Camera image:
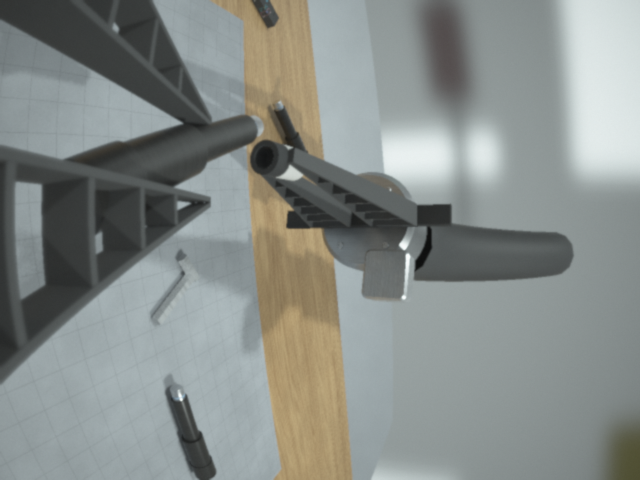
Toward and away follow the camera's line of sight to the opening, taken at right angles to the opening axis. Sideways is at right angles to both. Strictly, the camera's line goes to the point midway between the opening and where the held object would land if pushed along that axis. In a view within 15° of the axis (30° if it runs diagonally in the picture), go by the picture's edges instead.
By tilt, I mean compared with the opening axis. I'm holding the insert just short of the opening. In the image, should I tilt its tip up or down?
Down
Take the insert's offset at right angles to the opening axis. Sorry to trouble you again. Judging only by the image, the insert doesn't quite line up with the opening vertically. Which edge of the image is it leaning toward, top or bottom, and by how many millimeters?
Top, 11 mm
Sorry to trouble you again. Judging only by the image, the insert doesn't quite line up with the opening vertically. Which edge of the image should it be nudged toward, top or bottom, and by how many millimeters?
Bottom, 11 mm
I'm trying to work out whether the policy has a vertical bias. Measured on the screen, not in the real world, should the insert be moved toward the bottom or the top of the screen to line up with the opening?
Bottom
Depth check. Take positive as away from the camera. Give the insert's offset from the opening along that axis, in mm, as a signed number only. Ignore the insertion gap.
-1
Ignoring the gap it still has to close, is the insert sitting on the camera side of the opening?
Yes
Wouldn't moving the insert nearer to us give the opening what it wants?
No
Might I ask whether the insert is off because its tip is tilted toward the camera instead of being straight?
No
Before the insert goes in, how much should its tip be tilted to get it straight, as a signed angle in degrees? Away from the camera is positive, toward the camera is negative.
-17°
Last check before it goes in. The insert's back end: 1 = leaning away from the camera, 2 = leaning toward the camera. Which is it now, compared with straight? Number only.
2
